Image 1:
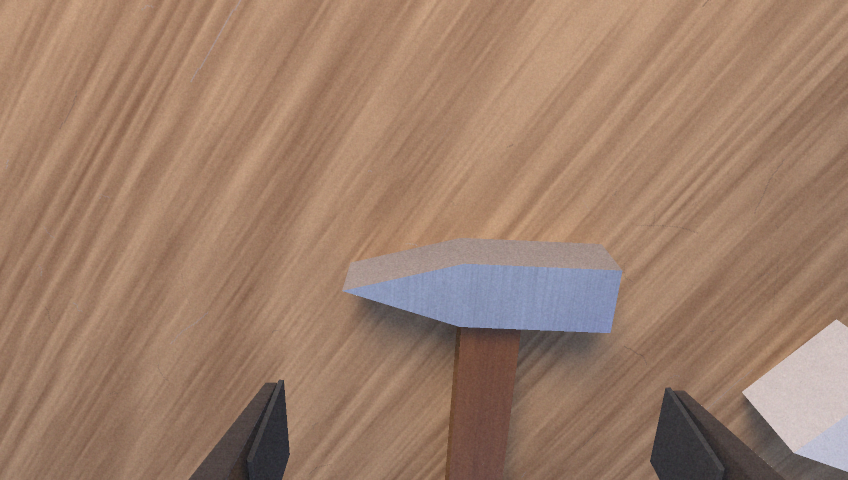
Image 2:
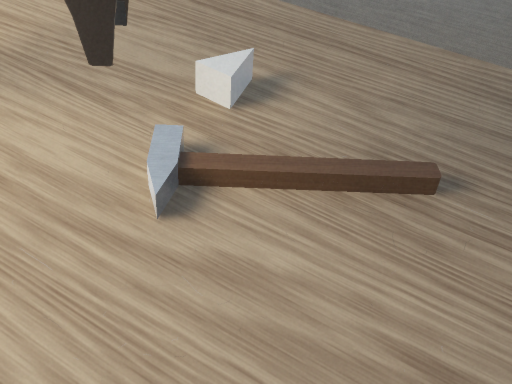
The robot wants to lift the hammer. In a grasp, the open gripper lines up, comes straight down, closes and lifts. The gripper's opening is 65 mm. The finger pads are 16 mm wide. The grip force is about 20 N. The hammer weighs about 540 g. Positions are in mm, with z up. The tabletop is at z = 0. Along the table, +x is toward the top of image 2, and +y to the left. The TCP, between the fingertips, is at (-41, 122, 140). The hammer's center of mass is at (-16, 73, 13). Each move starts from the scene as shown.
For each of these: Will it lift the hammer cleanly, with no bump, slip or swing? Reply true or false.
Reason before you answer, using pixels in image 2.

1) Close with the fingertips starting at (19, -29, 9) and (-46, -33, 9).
Open fingertips: (291, 150) and (300, 193)
Their height above the table: 9 mm
Way in: clear.
The fingers overlap it by 11 mm from their tips.
Width at the pads: 24 mm
Once gripped, the pads press on it head-on.
Weight: about 540 g
Center of mass: (184, 163), 104 mm horizontally from the middle of where it's gripped
That's more twist than the pads can resist.
Answer: false

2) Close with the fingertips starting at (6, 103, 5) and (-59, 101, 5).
Open fingertips: (155, 155) and (147, 199)
Their height above the table: 5 mm
Way in: a finger hits the hammer at (154, 179).
Answer: false

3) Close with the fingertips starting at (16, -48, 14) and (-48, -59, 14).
Open fingertips: (312, 148) and (330, 191)
Their height above the table: 14 mm
Way in: clear.
The fingers overlap it by 6 mm from their tips.
Width at the pads: 26 mm
Once gripped, the pads press on it about 10° from head-on.
Weight: about 540 g
Center of mass: (184, 163), 127 mm horizontally from the middle of where it's gripped
That's more twist than the pads can resist.
Answer: false

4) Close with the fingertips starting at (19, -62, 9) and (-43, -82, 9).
Open fingertips: (325, 152) and (354, 193)
Their height above the table: 9 mm
Way in: clear.
The fingers overlap it by 12 mm from their tips.
Width at the pads: 29 mm
Once gripped, the pads press on it about 15° from head-on.
Weight: about 540 g
Center of mass: (184, 163), 147 mm horizontally from the middle of where it's gripped
That's more twist than the pads can resist.
Answer: false

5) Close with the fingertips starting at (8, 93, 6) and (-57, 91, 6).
Open fingertips: (165, 153) and (159, 197)
Their height above the table: 6 mm
Way in: a finger hits the hammer at (156, 135).
Answer: false
